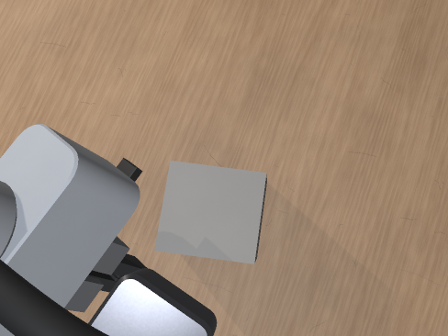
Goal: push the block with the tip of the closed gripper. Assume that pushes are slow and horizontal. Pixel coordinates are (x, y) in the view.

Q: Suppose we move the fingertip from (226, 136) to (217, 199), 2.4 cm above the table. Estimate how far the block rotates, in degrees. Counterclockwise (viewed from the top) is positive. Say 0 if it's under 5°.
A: 0
